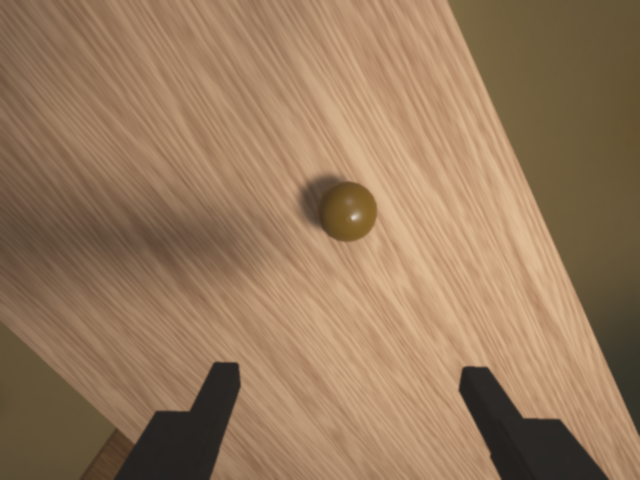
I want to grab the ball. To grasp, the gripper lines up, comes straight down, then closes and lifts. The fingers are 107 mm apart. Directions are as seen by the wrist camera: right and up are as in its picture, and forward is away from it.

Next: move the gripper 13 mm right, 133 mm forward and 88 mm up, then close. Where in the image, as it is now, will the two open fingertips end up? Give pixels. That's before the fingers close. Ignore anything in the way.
(291, 215) and (408, 216)

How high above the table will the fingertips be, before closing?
46 mm

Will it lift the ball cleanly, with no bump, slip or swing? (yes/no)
no

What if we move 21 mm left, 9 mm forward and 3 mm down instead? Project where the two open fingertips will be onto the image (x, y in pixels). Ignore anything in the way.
(205, 371) and (409, 375)

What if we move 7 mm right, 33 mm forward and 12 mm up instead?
(266, 330) and (446, 332)

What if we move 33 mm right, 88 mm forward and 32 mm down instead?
(312, 365) and (451, 368)

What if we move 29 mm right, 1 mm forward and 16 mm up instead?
(300, 339) and (517, 342)

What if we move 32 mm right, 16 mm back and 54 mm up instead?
(304, 266) and (547, 269)

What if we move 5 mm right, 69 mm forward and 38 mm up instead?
(272, 278) and (422, 280)

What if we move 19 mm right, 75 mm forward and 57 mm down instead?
(292, 407) and (439, 410)

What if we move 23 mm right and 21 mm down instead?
(286, 415) and (504, 420)
